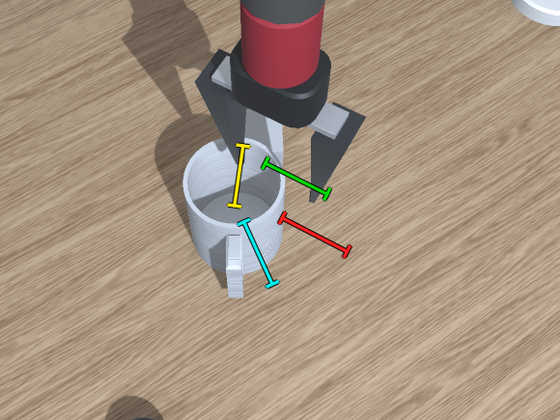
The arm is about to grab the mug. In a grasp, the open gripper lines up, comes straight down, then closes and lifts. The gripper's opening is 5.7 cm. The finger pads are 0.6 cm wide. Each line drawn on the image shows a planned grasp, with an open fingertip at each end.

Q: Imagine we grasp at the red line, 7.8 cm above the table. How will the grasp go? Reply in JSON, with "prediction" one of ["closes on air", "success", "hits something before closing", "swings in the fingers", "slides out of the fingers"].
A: {"prediction": "hits something before closing"}
